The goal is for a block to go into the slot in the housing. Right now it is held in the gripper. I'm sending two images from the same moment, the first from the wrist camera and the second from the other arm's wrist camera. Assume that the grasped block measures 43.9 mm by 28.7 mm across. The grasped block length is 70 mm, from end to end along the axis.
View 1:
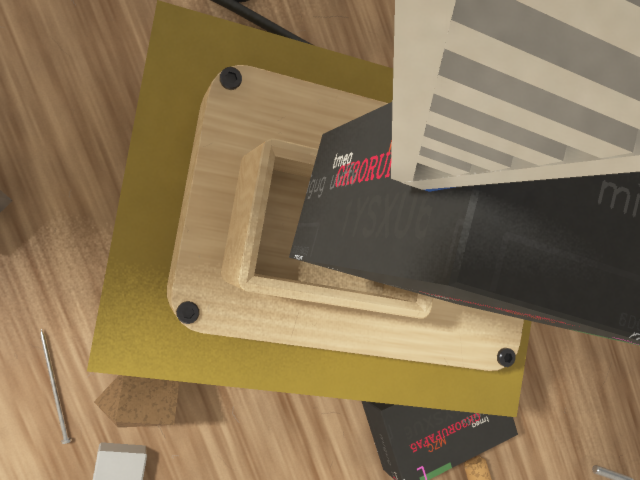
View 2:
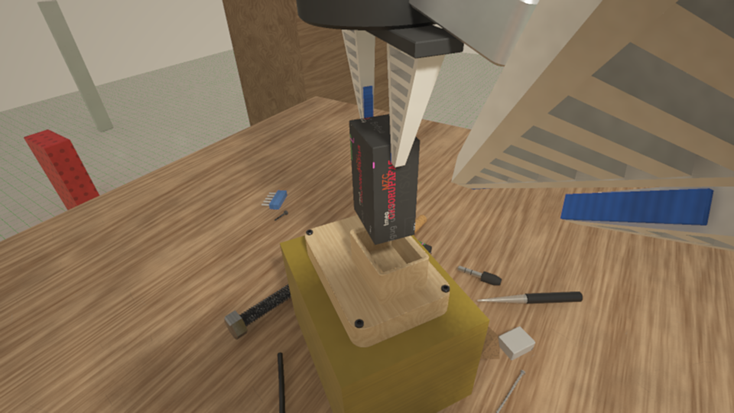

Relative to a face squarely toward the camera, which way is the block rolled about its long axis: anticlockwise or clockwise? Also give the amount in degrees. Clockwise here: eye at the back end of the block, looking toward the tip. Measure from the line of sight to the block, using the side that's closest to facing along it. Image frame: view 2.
22° anticlockwise

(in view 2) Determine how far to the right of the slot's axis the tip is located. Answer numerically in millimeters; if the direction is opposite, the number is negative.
-3.4

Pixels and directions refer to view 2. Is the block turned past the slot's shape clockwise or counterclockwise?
clockwise

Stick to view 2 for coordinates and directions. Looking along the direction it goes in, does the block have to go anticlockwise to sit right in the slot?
Yes

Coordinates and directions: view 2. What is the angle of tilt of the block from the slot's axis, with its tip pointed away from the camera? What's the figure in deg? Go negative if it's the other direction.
-1

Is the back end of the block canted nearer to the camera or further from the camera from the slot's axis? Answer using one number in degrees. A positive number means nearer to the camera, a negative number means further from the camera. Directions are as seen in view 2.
-1

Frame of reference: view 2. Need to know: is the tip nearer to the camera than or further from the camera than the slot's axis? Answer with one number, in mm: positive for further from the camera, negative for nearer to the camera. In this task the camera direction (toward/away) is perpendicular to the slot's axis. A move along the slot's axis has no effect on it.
0.9

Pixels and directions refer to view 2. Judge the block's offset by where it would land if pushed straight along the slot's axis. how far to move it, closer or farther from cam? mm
closer, 0.9 mm

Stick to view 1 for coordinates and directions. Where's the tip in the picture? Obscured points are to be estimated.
[391, 222]

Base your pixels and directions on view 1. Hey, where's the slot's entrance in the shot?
[351, 232]

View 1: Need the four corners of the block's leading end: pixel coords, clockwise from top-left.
[323, 137], [481, 193], [454, 300], [291, 255]

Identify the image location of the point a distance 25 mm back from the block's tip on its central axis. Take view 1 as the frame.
[445, 221]

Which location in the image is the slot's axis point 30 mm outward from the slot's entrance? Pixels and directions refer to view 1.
[400, 231]

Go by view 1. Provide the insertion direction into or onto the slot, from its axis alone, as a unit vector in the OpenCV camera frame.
[-0.30, -0.01, 0.95]

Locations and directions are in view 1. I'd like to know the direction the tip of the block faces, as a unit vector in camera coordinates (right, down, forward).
[-0.31, -0.02, 0.95]

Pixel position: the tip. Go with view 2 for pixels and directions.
[382, 221]

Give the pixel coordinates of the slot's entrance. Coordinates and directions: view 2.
[387, 243]

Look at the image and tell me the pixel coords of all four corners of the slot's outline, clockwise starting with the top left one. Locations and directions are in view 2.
[355, 231], [391, 220], [422, 256], [383, 270]

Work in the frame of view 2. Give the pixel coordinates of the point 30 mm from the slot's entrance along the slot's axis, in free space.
[387, 210]

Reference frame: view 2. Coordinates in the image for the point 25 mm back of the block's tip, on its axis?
[382, 192]

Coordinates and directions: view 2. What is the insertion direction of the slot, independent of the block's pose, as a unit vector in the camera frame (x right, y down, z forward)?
[0.03, 0.82, 0.58]

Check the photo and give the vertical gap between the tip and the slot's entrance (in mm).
19.2

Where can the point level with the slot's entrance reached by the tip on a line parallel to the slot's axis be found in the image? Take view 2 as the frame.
[382, 242]

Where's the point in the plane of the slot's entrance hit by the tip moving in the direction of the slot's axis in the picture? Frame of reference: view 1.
[361, 223]
